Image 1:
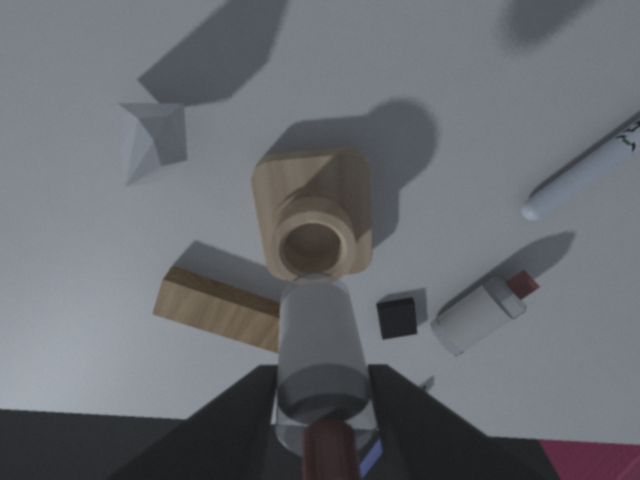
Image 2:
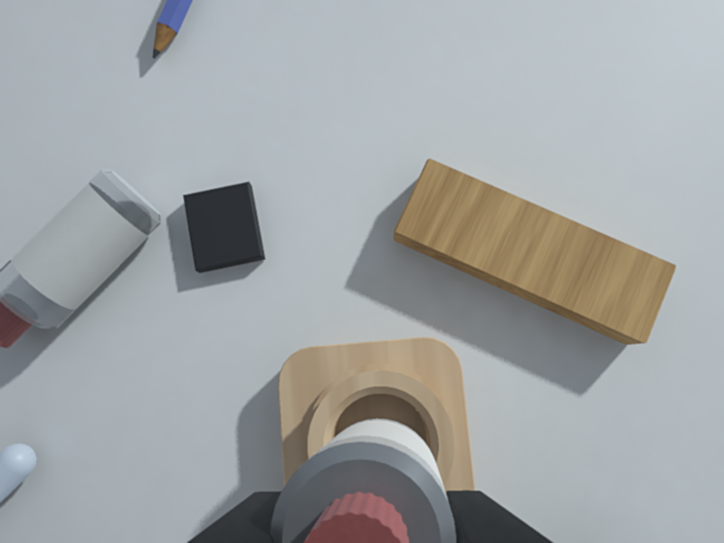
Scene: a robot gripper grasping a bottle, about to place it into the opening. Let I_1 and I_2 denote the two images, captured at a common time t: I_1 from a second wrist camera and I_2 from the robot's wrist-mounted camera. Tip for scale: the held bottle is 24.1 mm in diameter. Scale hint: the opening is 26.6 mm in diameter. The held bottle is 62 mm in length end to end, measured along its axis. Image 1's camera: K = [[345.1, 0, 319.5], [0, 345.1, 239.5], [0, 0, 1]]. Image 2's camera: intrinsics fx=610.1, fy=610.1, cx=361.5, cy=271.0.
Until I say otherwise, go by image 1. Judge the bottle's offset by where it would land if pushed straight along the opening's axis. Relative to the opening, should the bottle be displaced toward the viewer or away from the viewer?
Away from the viewer

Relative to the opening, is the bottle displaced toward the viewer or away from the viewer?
Toward the viewer

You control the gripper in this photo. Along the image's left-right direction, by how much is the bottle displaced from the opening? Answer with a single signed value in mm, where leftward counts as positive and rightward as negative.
-1 mm

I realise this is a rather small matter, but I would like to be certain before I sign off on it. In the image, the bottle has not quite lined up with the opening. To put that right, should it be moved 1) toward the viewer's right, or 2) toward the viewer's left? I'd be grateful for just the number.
2

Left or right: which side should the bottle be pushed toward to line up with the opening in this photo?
left

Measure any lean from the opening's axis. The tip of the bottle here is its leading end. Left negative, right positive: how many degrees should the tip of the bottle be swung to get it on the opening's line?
3°

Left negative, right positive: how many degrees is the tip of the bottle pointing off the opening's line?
-3°
